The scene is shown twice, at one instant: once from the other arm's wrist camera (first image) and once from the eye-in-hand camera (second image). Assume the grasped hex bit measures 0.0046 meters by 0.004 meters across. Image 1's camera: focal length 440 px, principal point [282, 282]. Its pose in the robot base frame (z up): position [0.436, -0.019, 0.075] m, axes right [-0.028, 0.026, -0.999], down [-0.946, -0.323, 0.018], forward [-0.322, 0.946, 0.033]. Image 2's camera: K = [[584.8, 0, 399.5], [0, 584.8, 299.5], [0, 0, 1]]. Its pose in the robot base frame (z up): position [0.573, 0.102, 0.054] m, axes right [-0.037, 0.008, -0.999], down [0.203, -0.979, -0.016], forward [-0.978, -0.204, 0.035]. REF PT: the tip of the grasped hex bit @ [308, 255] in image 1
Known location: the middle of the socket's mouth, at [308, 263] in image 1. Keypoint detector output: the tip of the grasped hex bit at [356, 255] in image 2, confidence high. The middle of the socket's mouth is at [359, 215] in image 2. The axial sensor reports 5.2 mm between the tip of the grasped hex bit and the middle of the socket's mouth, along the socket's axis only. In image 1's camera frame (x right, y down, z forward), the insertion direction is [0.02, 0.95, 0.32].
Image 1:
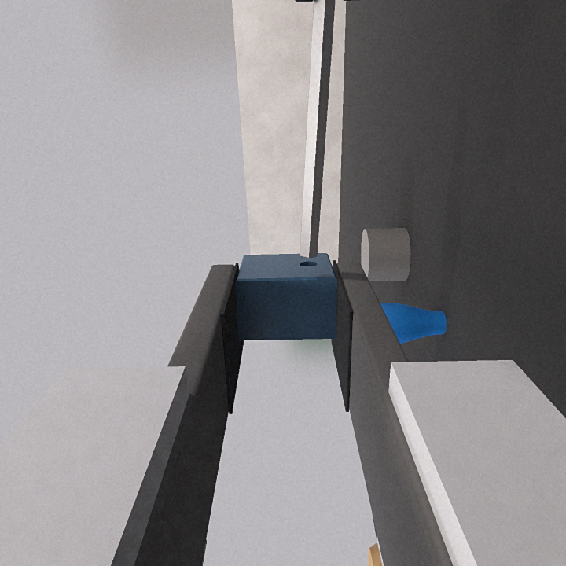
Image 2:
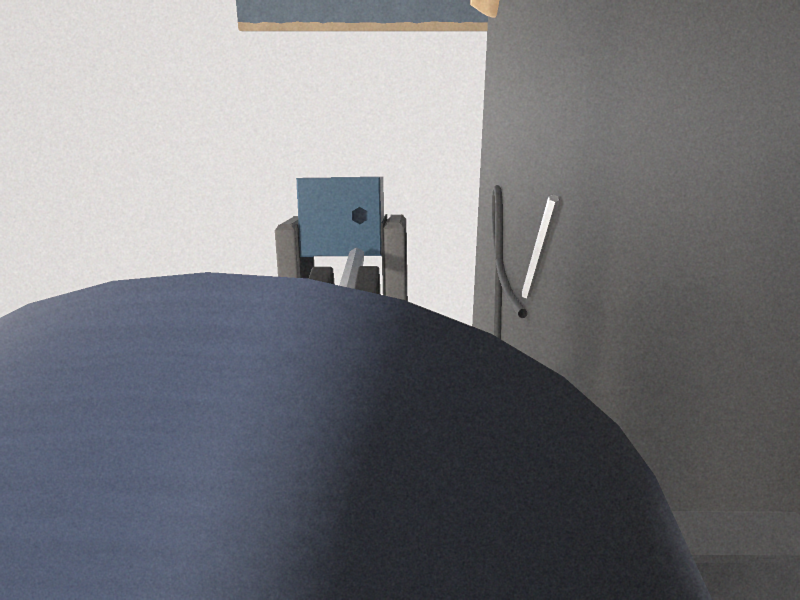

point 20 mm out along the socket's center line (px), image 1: [308, 186]
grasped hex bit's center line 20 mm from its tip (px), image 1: [313, 168]
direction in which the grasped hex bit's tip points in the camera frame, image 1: [-0.04, 0.93, 0.37]
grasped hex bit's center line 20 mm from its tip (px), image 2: [353, 269]
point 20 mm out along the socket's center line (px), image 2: [351, 220]
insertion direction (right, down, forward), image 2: [0.03, -0.20, 0.98]
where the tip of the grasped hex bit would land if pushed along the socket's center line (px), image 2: [358, 252]
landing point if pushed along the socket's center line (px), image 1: [308, 276]
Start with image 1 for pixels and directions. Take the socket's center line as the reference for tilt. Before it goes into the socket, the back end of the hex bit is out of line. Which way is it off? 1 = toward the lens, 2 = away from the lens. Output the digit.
1
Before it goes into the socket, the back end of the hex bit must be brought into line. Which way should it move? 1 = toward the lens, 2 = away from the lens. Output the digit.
2
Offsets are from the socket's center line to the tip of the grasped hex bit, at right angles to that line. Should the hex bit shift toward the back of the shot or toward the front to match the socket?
Toward the back
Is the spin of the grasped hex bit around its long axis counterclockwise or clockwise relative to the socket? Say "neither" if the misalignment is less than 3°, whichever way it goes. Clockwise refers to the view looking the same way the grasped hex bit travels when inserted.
neither
